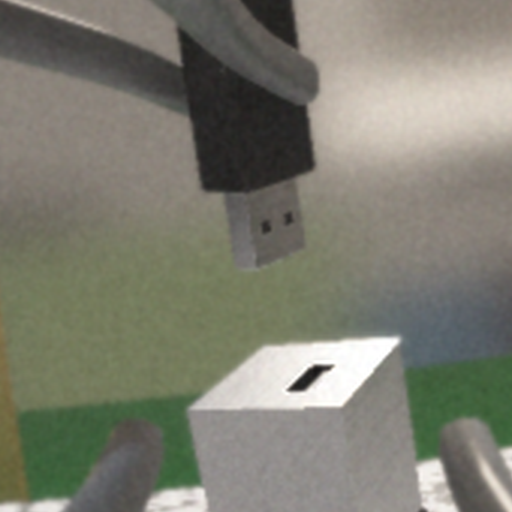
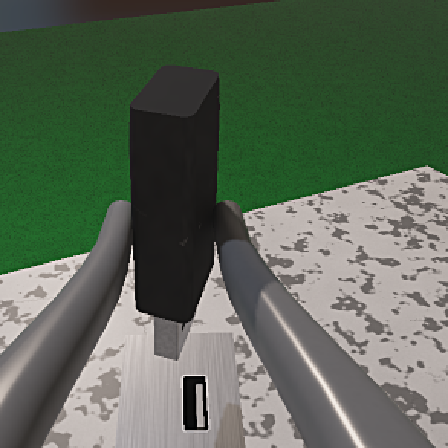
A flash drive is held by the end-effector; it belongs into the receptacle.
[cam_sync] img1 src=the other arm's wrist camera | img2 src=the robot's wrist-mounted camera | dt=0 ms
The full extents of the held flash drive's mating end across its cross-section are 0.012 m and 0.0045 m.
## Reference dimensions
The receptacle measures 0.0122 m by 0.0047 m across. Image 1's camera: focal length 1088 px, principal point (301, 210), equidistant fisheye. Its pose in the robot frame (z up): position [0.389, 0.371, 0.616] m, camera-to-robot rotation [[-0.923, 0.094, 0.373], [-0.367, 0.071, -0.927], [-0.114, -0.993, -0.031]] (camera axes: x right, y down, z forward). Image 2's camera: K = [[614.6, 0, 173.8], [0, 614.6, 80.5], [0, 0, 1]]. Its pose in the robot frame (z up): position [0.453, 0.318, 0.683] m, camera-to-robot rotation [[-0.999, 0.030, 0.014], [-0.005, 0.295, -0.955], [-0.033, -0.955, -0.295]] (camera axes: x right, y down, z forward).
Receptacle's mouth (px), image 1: (312, 377)
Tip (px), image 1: (271, 258)
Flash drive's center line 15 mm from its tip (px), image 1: (257, 161)
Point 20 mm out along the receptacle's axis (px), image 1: (290, 252)
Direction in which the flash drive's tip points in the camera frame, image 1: [0.14, 0.97, 0.19]
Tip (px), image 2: (176, 333)
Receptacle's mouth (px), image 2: (195, 402)
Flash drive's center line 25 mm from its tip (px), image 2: (176, 227)
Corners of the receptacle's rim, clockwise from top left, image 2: (183, 376), (205, 375), (208, 430), (183, 430)
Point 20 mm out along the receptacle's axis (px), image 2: (193, 328)
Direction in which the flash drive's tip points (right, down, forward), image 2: [0.00, 0.90, 0.44]
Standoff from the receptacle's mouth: 19.2 mm
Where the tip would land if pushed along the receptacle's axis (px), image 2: (179, 403)
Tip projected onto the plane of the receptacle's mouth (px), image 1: (292, 378)
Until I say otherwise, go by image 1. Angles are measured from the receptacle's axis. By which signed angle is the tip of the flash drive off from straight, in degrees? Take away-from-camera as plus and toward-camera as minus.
+2°
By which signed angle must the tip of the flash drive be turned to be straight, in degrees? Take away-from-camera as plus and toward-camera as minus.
-2°
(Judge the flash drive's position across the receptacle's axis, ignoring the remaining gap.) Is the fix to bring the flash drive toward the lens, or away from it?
Toward the lens, 1.0 mm.
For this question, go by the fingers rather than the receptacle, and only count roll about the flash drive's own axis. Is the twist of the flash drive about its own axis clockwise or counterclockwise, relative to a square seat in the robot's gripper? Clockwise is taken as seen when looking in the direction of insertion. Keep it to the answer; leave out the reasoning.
Clockwise
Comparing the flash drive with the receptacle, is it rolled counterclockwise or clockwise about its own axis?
Clockwise
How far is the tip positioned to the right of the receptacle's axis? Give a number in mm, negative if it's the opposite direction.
-3.1
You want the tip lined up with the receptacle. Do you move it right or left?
Right
